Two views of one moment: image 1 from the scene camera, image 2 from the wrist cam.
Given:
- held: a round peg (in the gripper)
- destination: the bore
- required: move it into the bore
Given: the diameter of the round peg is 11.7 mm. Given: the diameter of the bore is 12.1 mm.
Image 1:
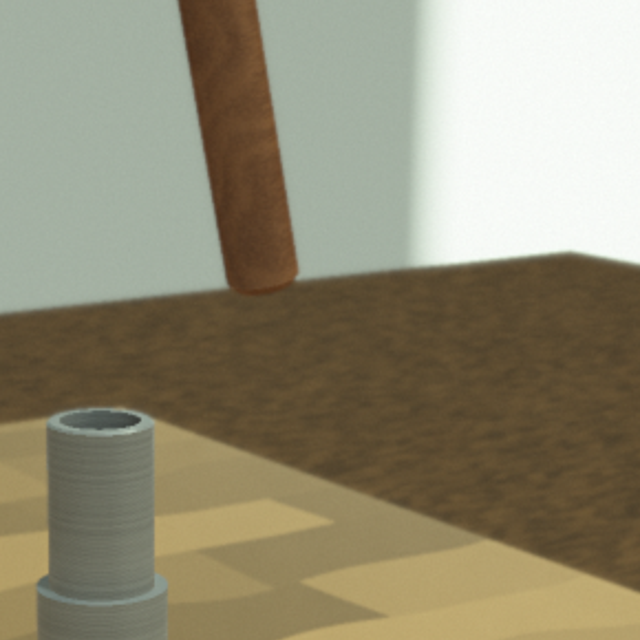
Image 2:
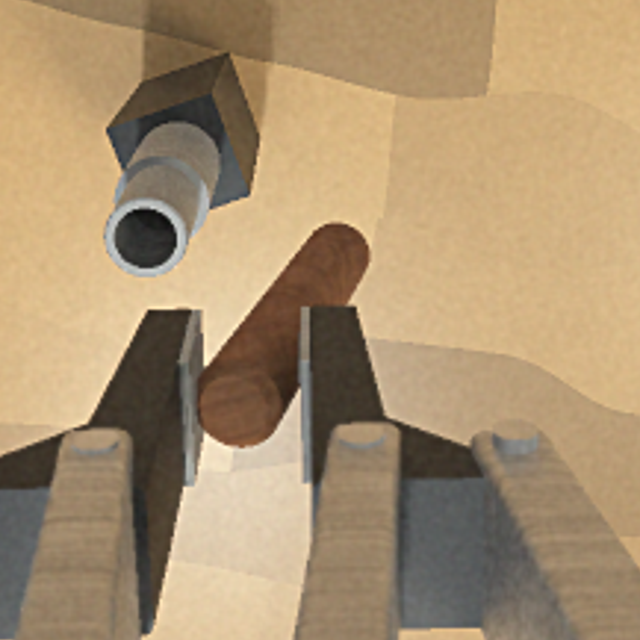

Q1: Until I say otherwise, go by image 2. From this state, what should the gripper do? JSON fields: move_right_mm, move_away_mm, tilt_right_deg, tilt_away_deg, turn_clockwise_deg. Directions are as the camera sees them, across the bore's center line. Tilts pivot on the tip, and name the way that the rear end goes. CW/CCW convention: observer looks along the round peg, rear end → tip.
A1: {"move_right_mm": -35.5, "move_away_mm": 9.1, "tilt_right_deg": 12, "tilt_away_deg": -1, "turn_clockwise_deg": 0}
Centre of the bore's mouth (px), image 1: (100, 420)
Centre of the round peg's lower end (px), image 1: (264, 286)
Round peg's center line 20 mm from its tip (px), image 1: (243, 163)
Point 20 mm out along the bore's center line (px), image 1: (98, 286)
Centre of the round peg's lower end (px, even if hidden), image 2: (339, 251)
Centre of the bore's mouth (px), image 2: (145, 238)
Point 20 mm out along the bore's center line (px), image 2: (130, 273)
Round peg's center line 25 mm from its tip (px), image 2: (309, 296)
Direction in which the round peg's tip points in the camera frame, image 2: [0.20, -0.22, 0.96]
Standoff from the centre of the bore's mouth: 15.5 mm
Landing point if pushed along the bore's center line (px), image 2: (337, 226)
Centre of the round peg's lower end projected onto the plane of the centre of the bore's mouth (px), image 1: (263, 382)
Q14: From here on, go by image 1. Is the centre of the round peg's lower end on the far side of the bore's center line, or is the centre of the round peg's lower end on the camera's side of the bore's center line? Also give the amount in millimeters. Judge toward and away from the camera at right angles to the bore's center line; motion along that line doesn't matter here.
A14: 26.6 mm to the far side
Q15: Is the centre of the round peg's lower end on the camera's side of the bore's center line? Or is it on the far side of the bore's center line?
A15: Far side
